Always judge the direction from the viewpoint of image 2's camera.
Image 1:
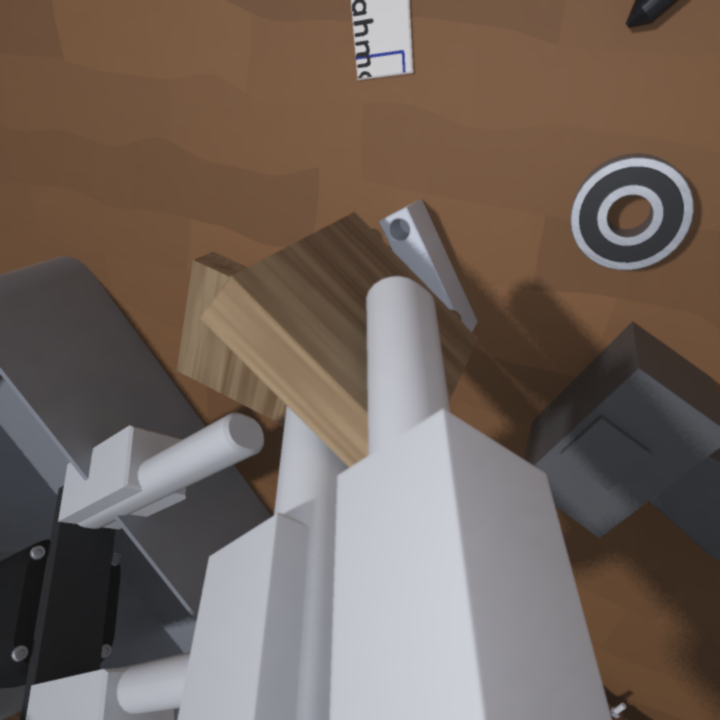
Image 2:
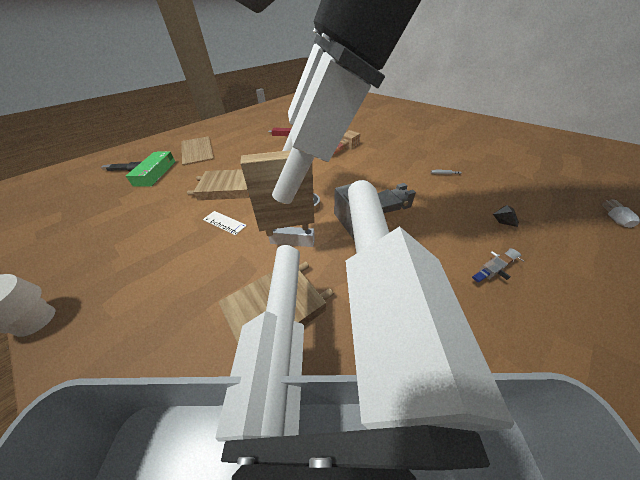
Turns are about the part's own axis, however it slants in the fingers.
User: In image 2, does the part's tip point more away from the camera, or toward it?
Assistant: away
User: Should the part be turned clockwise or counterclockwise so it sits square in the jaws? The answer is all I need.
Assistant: clockwise
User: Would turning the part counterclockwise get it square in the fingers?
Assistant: no
